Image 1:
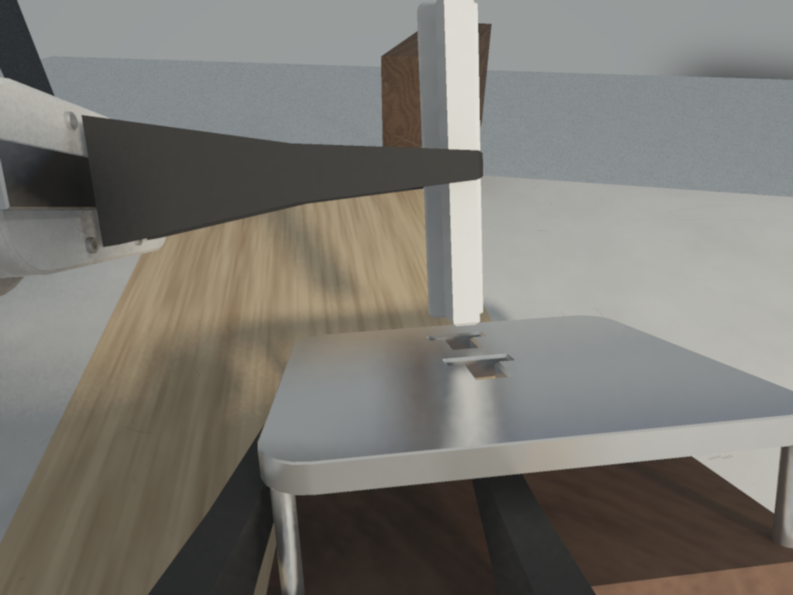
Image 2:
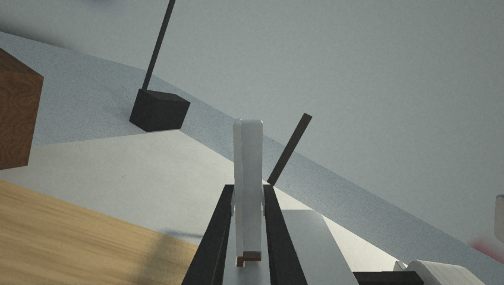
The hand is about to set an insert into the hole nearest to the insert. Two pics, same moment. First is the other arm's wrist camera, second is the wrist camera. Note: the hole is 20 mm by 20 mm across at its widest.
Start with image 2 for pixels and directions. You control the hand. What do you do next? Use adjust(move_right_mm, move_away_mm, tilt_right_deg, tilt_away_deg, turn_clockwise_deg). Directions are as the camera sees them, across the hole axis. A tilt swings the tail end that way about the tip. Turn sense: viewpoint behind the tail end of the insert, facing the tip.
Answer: adjust(0.0, 0.0, 0, 0, 0)
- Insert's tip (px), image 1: x=460, y=319
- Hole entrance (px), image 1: x=460, y=340
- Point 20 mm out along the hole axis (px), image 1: x=458, y=287
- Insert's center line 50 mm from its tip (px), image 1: x=456, y=179
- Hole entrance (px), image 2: x=249, y=255
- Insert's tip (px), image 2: x=248, y=248
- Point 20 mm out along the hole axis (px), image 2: x=248, y=236
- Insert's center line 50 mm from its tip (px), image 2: x=248, y=195
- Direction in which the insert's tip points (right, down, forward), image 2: [0.00, 0.96, 0.27]
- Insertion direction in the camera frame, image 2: [0.01, 0.96, 0.27]
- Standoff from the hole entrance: 7.9 mm
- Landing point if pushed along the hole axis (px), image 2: x=249, y=255
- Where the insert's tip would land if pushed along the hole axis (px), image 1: x=460, y=340
